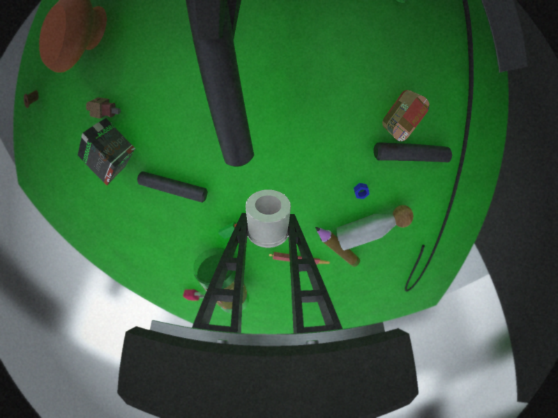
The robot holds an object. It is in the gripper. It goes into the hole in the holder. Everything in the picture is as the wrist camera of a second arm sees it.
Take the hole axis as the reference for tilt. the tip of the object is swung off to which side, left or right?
right
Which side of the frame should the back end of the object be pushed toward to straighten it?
Right
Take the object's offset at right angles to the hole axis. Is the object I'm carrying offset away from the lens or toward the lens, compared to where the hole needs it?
It's offset away from the lens.
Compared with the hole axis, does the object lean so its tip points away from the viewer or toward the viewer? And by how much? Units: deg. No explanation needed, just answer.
toward, 1 deg
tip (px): (240, 160)
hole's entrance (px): (268, 204)
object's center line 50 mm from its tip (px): (216, 54)
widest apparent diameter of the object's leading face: 22 px
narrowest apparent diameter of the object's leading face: 11 px
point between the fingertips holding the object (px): (218, 39)
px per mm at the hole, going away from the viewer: 1.3
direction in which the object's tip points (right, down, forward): [0.09, 0.68, 0.73]
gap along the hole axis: 29.1 mm
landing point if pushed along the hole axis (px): (244, 202)
